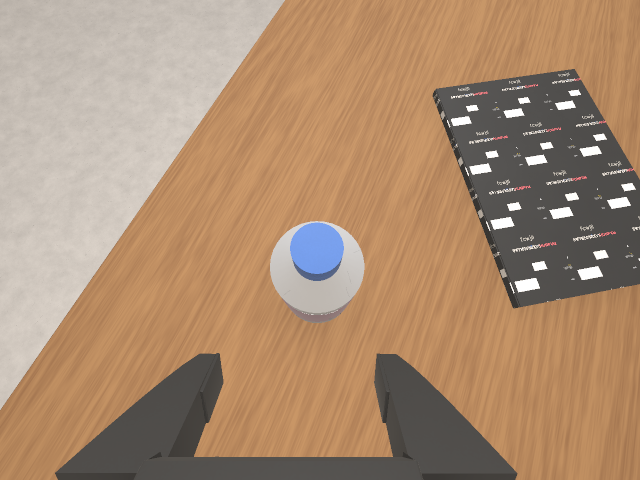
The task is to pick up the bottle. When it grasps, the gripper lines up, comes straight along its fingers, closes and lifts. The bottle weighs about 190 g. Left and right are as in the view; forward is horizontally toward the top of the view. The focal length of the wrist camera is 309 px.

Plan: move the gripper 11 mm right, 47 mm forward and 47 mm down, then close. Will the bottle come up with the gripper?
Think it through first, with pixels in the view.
Open fingertips: [268, 284] and [375, 285]
Their height above the table: 76 mm
Way in: clear.
The fingers overlap it by 21 mm from their tips.
Width at the pads: 57 mm
Once gripped, the pads press on it about 10° from head-on.
Weight: about 190 g
Center of mass: [317, 276]
The pads can hold that.
Answer: Yes.
